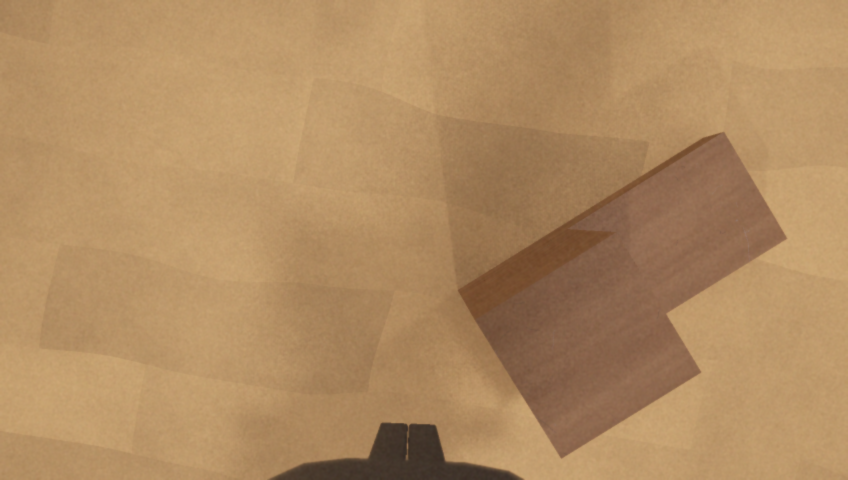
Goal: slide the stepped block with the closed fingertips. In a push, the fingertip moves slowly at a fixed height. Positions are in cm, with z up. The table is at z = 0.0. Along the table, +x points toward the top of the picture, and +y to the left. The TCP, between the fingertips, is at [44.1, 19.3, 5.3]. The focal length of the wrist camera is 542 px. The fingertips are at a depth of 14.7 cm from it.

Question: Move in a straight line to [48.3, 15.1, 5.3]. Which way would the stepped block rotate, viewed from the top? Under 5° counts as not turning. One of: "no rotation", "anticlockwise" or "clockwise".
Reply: clockwise

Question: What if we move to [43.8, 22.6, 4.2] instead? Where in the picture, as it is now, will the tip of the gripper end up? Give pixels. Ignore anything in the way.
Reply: [294, 442]

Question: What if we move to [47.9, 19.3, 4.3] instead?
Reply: [407, 303]
